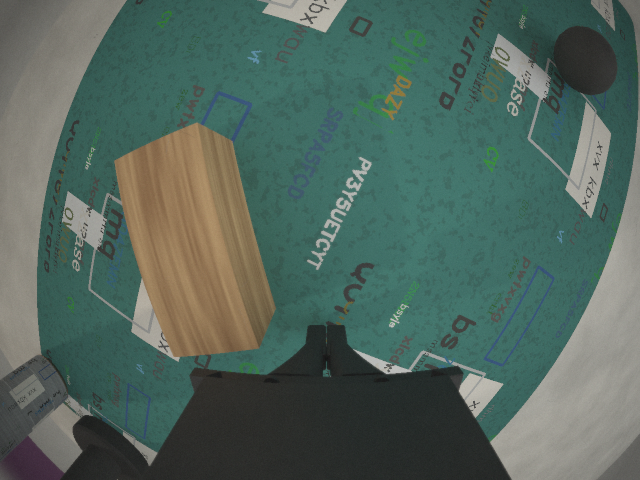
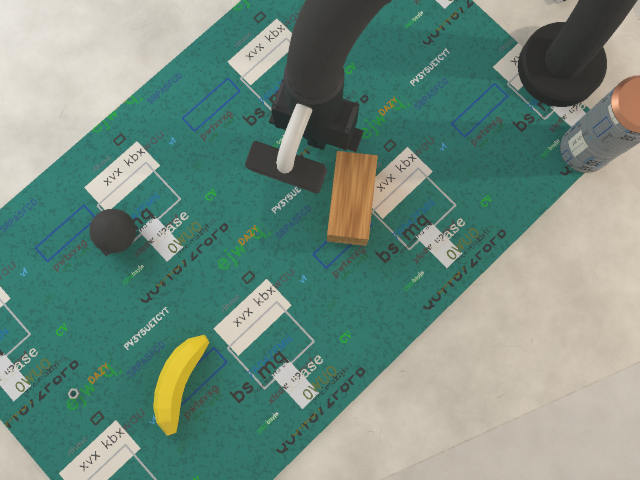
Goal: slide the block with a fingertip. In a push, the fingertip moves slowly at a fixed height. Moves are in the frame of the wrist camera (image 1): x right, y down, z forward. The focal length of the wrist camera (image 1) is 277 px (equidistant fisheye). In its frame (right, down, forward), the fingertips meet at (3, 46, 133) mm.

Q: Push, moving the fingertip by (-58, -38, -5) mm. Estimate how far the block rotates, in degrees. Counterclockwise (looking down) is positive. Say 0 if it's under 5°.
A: -41
